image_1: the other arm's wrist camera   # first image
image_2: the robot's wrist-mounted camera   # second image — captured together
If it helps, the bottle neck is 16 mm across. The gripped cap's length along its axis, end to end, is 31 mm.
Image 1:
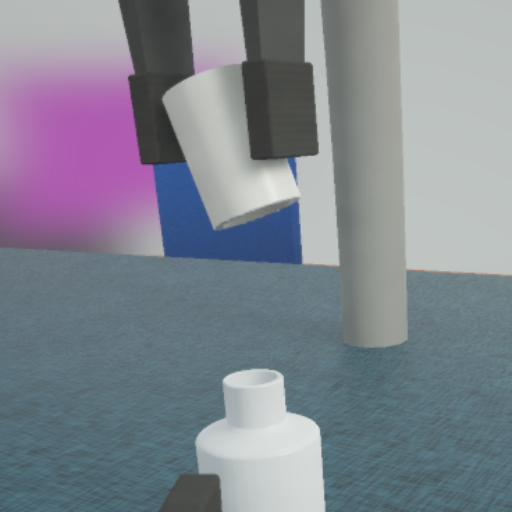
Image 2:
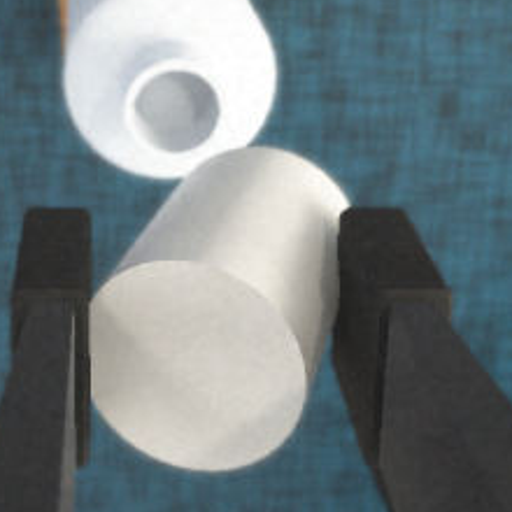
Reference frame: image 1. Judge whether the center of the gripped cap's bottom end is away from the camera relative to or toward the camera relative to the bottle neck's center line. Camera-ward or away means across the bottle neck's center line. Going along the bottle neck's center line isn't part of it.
Toward
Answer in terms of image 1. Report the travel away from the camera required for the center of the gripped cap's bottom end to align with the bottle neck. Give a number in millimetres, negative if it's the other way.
5.1
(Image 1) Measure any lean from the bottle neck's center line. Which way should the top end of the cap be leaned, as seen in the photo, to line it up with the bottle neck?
Right
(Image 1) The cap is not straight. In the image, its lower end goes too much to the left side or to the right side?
right
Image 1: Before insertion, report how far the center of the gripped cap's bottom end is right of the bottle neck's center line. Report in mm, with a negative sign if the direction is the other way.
4.9
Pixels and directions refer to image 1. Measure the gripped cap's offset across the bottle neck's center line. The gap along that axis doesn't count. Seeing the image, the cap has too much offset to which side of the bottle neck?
The right
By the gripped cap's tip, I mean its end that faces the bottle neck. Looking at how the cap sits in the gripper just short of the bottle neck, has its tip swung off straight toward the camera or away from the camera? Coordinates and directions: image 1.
Its tip has swung 12° toward the camera.
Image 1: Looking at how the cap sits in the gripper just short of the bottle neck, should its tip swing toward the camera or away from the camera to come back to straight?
Its tip should swing 12° away from the camera.
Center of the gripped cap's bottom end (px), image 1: (257, 214)
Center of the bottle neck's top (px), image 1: (252, 377)
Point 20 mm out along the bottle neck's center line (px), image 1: (245, 303)
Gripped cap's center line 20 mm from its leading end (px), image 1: (226, 132)
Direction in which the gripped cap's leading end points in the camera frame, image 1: [0.35, 0.92, 0.19]
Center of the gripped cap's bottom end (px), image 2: (261, 235)
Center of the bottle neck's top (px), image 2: (176, 111)
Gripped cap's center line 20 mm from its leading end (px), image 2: (218, 314)
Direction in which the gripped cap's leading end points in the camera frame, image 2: [0.33, -0.32, 0.89]
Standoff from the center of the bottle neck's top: 42.5 mm
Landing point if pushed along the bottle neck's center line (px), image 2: (223, 118)
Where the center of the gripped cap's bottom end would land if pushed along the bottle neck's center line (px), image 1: (272, 382)
